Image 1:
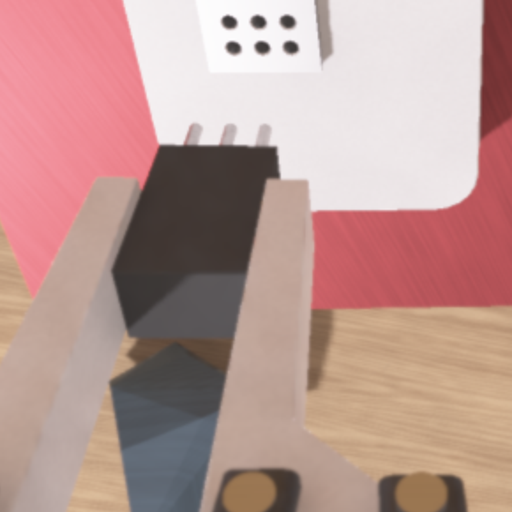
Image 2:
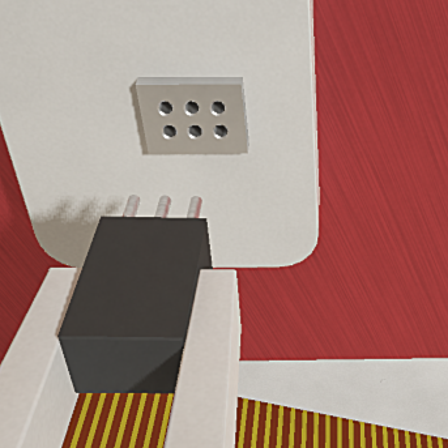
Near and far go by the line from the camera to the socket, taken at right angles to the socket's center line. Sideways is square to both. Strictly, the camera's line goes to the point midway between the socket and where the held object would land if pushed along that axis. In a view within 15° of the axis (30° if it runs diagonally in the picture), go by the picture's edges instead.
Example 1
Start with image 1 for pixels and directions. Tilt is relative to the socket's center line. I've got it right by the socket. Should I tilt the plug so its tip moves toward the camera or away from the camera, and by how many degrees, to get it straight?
Tip toward the camera, 2°

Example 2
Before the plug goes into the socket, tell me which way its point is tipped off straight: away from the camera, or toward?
Away

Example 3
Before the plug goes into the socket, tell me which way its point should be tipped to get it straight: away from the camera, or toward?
Toward
